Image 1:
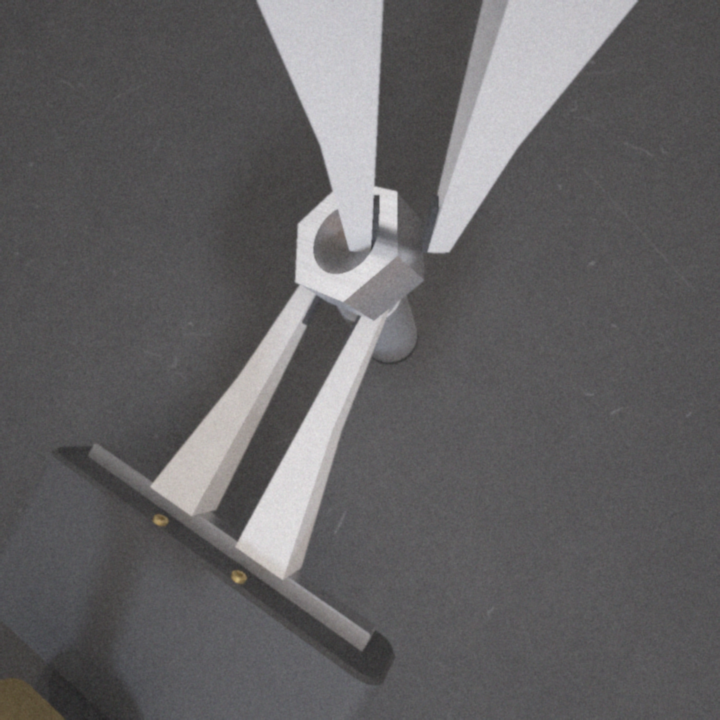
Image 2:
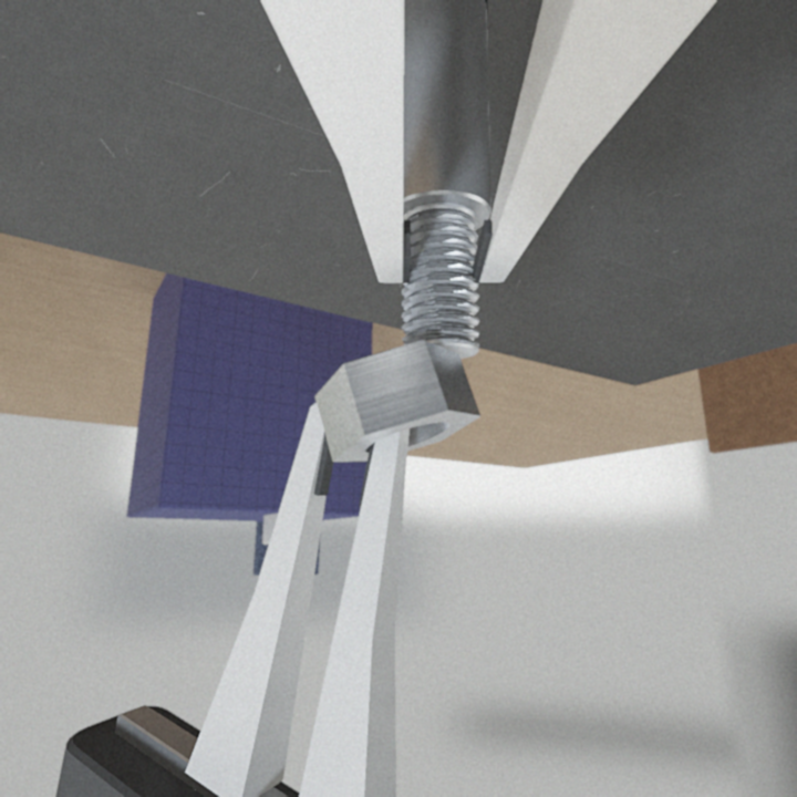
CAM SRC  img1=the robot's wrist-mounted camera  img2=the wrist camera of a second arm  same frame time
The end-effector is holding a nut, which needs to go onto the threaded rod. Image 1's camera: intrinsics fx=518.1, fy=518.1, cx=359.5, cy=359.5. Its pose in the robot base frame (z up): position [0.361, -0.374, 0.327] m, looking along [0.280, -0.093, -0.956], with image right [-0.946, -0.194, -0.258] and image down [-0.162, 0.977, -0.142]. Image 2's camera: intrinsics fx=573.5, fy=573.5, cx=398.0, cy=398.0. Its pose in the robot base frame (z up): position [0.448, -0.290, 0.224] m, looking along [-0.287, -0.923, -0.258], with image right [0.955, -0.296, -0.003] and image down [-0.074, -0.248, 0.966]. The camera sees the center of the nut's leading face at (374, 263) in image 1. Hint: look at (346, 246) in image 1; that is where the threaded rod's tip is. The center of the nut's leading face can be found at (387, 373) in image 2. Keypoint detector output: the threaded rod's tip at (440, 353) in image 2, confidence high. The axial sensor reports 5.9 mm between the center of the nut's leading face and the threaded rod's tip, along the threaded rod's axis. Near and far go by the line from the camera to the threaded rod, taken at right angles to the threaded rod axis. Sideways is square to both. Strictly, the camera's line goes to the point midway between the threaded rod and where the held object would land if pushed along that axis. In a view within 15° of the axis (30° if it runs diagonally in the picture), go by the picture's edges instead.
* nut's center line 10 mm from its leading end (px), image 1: (357, 249)
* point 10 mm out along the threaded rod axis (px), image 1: (339, 231)
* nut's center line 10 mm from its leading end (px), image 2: (399, 411)
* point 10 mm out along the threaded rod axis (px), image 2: (441, 392)
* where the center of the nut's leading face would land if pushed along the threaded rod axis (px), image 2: (387, 350)
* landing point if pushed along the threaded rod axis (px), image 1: (377, 271)

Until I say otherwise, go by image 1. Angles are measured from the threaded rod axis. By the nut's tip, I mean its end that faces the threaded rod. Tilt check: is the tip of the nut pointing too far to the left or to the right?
right

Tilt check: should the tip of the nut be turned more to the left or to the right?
left

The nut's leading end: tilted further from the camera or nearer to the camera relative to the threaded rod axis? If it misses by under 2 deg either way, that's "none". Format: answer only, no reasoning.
nearer

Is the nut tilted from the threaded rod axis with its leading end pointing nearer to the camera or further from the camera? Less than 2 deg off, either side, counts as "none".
nearer

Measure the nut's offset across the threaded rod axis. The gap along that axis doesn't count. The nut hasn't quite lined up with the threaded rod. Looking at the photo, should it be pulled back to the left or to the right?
It should be pulled back to the left.

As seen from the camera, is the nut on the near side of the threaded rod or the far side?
near

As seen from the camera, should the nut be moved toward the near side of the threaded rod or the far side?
far

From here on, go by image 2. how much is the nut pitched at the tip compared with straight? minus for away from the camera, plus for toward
-8°

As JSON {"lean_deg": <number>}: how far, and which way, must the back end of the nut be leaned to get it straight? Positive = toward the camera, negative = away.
{"lean_deg": -8}
